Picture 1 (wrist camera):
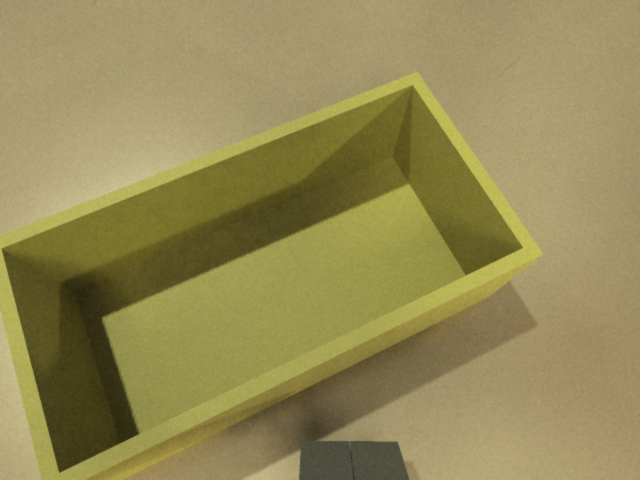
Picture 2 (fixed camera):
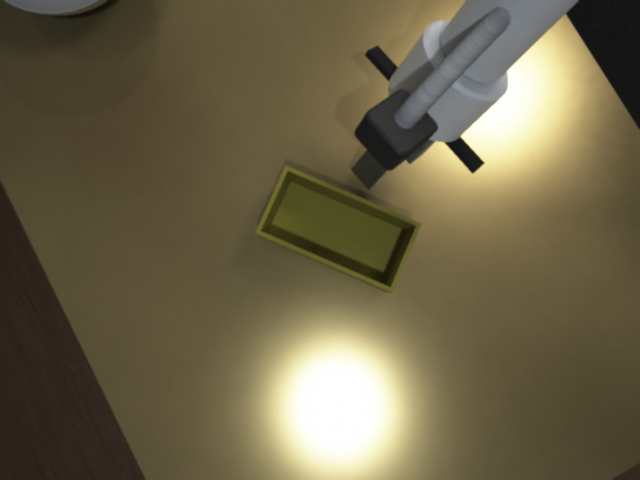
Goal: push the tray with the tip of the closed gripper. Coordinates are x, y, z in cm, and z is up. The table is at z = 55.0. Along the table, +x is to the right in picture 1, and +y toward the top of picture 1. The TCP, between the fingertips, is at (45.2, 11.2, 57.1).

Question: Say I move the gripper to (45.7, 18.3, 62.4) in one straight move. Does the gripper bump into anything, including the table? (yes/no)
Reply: yes

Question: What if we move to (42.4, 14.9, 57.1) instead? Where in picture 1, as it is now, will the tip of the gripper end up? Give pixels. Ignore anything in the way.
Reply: (258, 337)
